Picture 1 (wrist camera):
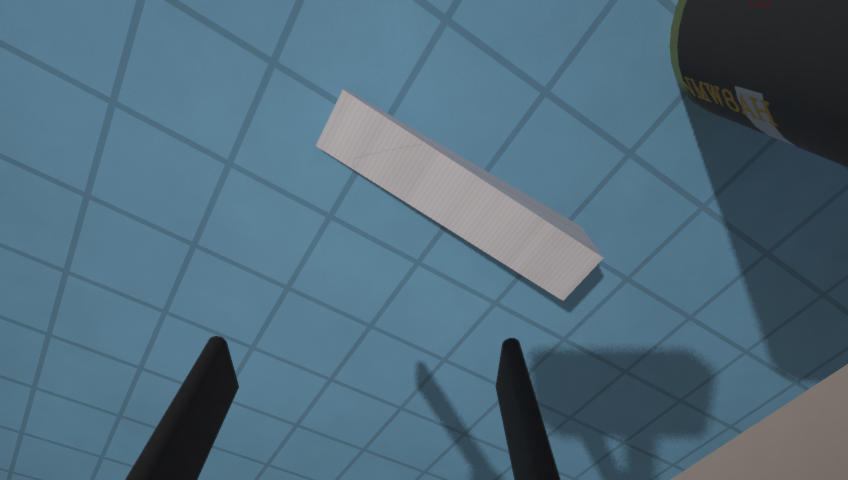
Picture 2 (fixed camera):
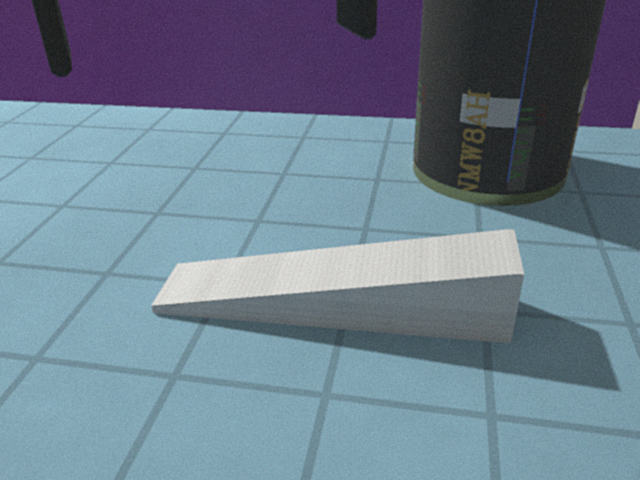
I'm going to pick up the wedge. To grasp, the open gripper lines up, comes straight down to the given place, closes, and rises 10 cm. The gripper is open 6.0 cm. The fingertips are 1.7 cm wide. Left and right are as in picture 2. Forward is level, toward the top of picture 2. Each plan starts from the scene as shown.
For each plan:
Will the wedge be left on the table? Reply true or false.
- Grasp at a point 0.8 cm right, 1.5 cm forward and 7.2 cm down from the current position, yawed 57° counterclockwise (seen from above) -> true
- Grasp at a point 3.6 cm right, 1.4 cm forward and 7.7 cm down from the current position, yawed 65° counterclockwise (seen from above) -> false
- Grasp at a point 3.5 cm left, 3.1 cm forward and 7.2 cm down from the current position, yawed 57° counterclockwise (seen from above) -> true
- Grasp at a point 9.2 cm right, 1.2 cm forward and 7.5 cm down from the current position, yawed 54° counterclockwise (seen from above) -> true
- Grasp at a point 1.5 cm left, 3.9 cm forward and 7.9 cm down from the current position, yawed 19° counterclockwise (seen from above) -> true
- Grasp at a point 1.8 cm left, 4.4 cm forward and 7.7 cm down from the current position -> true
